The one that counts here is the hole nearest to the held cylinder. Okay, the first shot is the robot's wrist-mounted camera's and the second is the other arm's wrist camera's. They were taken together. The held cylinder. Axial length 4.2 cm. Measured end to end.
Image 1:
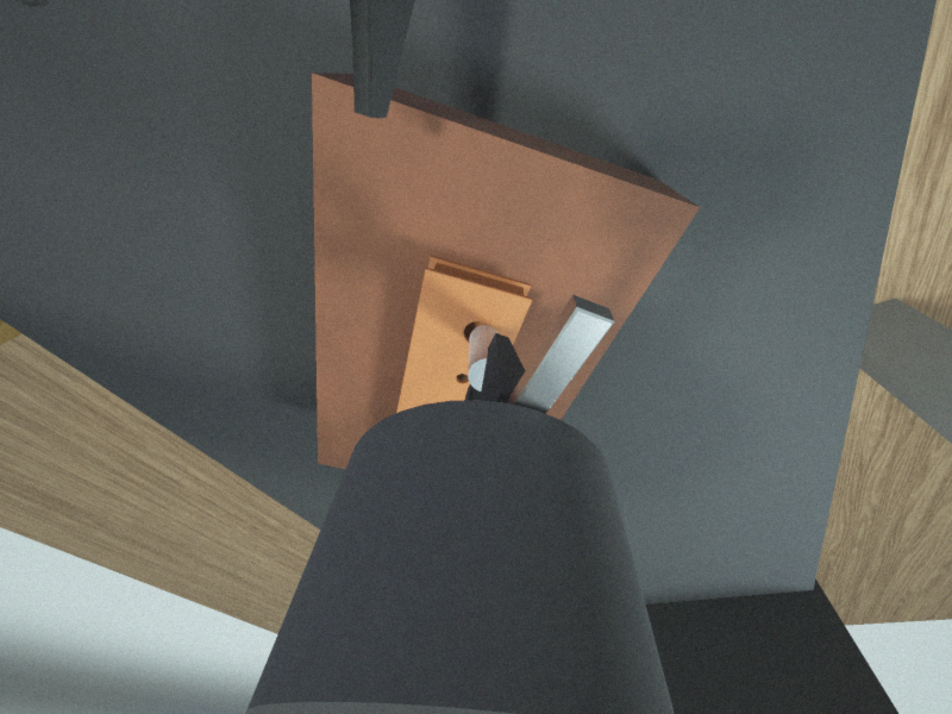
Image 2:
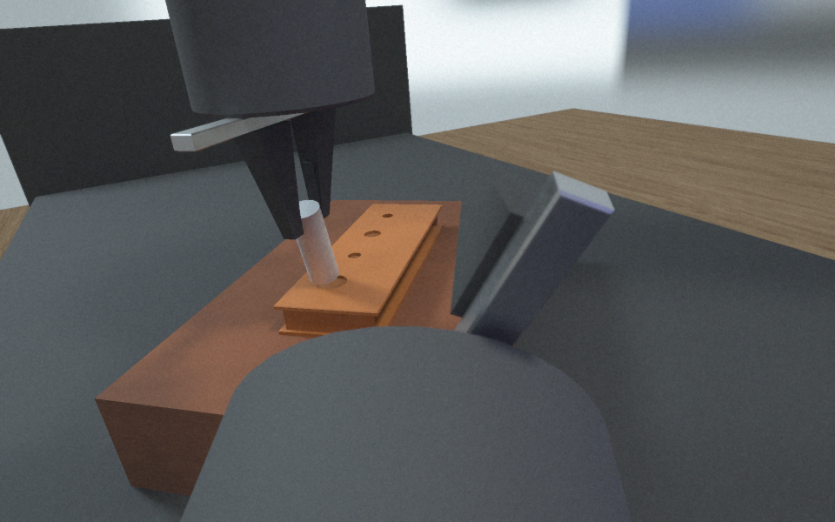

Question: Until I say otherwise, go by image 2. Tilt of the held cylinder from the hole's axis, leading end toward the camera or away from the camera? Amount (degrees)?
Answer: Away, 14°
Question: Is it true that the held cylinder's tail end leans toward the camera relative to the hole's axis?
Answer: Yes
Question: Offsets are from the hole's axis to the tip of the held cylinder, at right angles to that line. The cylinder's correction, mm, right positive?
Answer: 4 mm
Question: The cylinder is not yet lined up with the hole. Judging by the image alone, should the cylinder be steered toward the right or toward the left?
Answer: Toward the right
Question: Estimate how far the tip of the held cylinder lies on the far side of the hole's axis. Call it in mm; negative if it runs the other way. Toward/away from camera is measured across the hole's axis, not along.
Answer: 1
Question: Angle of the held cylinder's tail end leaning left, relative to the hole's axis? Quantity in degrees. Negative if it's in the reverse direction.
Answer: 7
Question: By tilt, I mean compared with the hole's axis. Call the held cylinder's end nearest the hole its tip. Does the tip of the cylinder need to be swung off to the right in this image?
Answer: No.
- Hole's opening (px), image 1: [478, 334]
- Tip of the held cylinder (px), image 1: [484, 339]
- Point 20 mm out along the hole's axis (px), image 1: [475, 357]
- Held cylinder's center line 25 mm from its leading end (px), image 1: [485, 358]
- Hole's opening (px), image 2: [332, 281]
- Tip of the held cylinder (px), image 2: [324, 274]
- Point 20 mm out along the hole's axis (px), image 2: [327, 247]
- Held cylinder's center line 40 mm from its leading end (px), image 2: [304, 212]
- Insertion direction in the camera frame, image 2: [0.07, 0.91, 0.42]
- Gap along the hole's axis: 4 mm
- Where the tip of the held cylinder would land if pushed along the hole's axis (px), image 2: [325, 282]
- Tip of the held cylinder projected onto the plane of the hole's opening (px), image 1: [484, 334]
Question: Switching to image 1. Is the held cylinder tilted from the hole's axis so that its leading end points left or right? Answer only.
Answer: Left
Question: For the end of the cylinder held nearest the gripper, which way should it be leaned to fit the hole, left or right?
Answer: left
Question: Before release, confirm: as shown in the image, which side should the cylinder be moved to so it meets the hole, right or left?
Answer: Left
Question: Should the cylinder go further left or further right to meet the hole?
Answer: left
